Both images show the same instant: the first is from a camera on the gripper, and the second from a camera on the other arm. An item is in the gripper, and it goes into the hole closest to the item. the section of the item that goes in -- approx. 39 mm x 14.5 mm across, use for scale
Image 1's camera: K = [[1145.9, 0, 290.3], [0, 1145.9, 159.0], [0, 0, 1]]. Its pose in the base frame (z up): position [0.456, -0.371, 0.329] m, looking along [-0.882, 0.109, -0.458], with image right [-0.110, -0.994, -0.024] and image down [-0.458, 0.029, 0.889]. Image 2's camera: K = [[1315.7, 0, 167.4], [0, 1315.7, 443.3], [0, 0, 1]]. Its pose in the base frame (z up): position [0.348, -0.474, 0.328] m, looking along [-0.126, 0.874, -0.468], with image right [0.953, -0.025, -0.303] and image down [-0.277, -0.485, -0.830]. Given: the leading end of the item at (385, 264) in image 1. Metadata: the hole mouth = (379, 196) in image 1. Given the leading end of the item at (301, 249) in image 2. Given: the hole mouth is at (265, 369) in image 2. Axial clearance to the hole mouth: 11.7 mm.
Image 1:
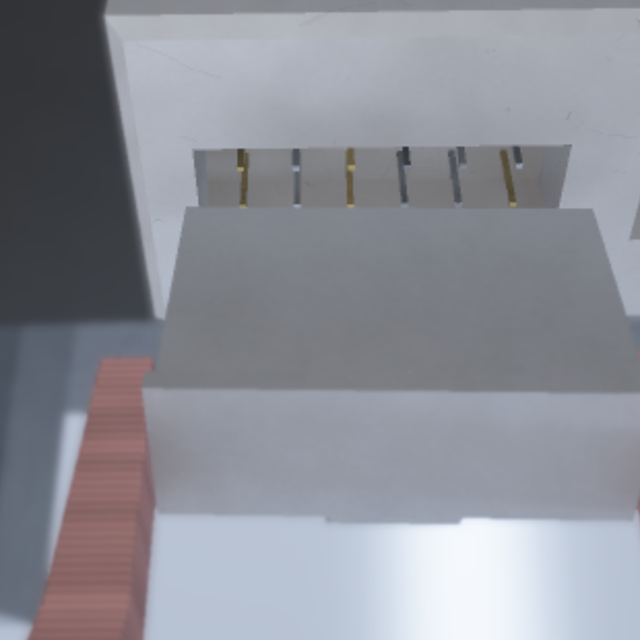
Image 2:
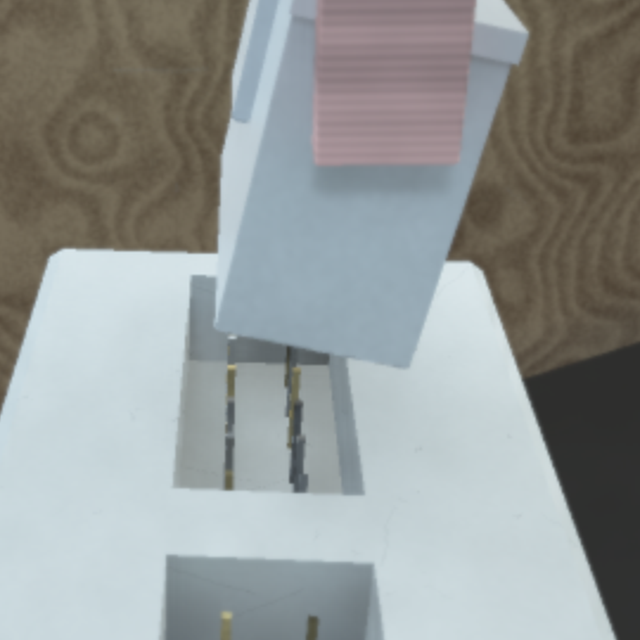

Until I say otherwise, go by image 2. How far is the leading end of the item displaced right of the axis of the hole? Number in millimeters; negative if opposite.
2
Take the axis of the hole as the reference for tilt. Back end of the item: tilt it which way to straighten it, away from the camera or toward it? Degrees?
Toward the camera, 2°
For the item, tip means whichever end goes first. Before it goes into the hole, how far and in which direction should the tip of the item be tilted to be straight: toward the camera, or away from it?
2° away from the camera
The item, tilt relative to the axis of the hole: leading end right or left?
left
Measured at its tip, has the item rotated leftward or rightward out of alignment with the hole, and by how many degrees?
Leftward, 11°
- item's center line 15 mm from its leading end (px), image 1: (391, 371)
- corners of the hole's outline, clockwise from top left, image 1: (192, 149), (571, 144), (552, 240), (203, 244)
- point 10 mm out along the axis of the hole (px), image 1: (384, 267)
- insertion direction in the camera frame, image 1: [0.01, -0.70, 0.72]
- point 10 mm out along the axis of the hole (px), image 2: (271, 267)
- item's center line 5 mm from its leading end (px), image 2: (316, 194)
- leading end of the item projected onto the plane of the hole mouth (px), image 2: (292, 370)
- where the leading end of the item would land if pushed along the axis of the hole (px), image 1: (379, 181)
